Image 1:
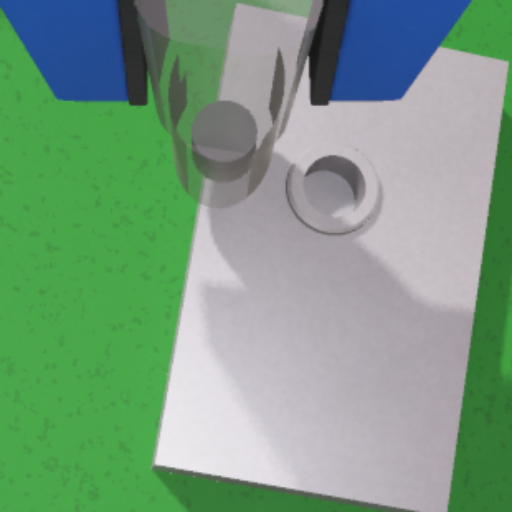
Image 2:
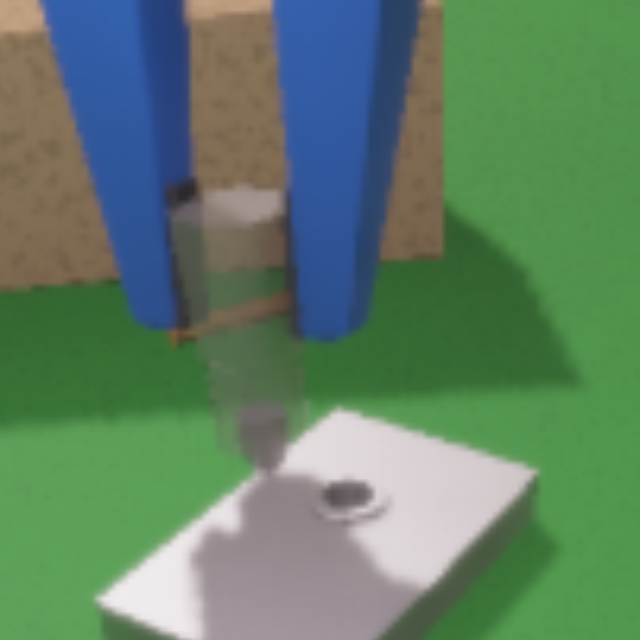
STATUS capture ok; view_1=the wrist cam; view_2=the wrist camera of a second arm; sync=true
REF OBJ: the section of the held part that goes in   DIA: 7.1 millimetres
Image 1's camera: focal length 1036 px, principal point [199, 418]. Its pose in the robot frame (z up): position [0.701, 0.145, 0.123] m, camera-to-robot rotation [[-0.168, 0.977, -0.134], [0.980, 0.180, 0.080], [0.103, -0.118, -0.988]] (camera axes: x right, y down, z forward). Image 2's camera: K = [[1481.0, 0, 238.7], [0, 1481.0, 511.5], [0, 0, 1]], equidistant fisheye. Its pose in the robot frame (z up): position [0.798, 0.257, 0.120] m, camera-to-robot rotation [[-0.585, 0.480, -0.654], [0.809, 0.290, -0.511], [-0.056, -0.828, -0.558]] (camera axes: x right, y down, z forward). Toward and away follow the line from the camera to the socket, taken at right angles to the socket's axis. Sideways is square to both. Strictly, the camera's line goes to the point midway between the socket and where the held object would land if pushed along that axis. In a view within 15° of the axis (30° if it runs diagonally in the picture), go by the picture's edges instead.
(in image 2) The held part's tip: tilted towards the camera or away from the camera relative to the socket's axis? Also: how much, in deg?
towards, 5.6°

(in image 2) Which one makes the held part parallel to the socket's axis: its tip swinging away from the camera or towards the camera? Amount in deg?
away, 5.6°

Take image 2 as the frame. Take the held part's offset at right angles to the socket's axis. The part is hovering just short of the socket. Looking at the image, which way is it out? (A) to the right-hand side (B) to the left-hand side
B

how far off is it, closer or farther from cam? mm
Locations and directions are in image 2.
farther, 7.5 mm
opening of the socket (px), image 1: [334, 186]
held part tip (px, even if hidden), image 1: [222, 163]
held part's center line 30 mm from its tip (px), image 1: [230, 16]
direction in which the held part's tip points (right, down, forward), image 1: [0.00, 0.18, 0.98]
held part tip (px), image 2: [267, 465]
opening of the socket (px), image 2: [348, 494]
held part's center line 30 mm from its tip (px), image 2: [241, 263]
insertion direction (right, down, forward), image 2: [0.06, 0.83, 0.56]
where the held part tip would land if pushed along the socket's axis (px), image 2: [267, 467]
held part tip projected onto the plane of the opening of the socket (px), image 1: [222, 164]

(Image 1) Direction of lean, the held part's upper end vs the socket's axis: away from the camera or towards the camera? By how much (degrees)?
away, 0.4°
